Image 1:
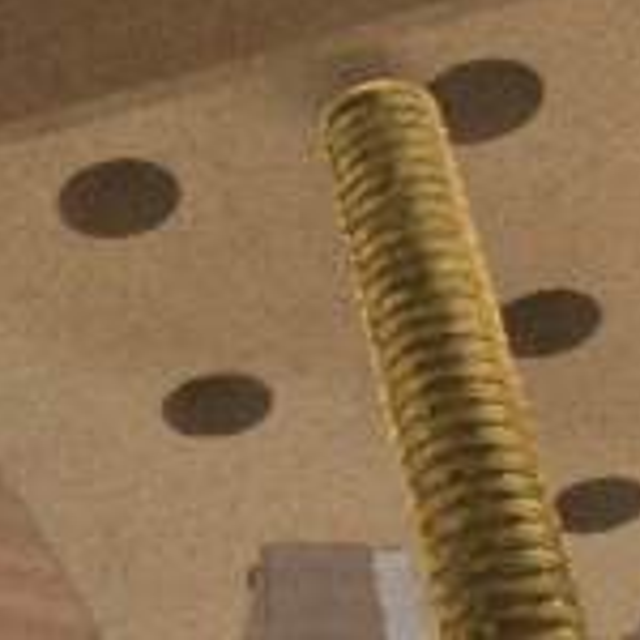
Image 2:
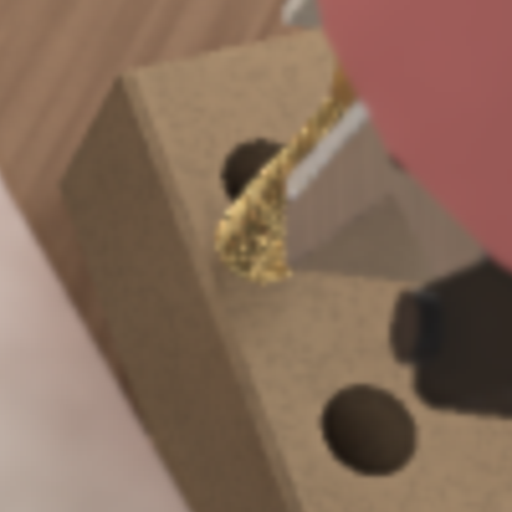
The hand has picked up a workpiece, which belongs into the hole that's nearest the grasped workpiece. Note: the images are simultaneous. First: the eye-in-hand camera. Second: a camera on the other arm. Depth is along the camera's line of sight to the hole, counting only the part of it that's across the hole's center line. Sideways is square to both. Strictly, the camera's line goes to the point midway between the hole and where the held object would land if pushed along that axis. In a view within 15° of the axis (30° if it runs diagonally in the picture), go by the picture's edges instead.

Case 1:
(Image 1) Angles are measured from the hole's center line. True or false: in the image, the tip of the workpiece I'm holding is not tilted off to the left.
True

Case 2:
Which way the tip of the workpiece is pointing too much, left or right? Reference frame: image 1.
It points too much to the right.

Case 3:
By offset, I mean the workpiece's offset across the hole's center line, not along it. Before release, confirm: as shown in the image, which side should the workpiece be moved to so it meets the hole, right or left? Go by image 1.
Right

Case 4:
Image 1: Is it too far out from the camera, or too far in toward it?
Too far in toward the camera, 4.5 mm.

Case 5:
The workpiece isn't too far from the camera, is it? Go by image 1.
No, it isn't.
